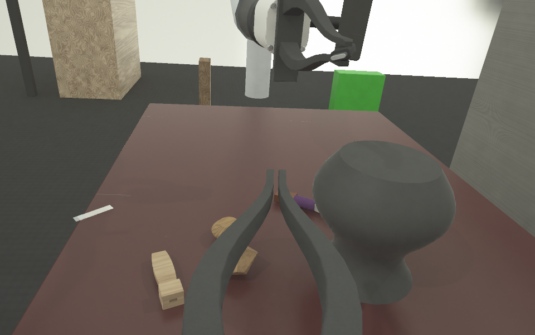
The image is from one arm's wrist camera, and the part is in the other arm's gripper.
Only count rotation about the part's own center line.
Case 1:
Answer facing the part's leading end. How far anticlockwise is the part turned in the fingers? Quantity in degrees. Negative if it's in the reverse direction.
20

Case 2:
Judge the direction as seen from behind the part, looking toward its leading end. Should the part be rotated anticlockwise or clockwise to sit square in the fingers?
Anticlockwise

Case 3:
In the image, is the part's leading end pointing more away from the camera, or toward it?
Toward

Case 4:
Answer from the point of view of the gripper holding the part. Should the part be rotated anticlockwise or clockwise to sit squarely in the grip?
Anticlockwise
